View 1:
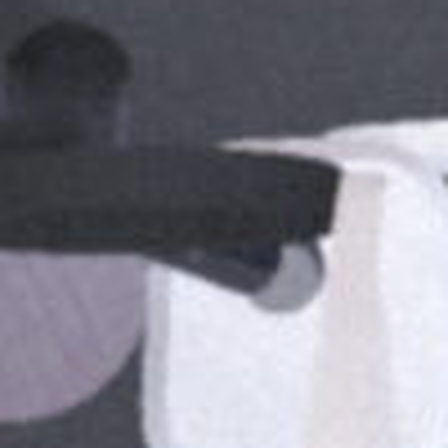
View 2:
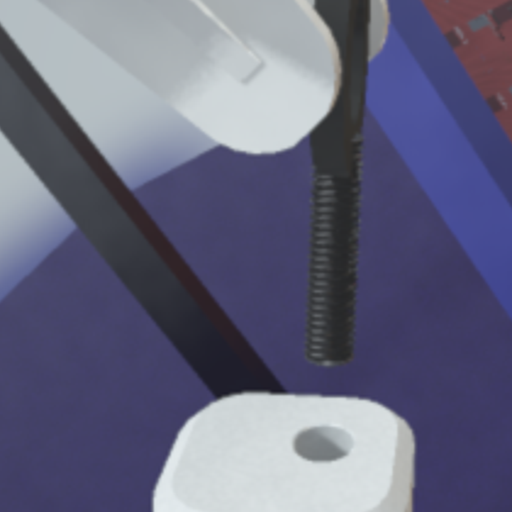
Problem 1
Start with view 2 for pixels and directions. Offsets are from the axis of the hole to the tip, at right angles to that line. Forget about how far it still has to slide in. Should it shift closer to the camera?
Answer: Yes
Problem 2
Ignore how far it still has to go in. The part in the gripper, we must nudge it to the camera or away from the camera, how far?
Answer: To the camera, 2.8 mm.
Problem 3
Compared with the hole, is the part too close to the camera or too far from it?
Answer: Too far
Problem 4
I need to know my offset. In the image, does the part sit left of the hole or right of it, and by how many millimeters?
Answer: Right of it, 0.6 mm
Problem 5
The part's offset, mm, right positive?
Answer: 0.6 mm
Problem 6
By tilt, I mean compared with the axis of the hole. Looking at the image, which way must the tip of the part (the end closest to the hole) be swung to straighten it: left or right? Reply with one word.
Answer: right
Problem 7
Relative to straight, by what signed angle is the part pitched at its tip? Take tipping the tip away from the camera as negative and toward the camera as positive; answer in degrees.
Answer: +10°
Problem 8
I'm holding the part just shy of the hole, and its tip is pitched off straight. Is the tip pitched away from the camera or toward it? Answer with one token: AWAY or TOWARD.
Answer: TOWARD
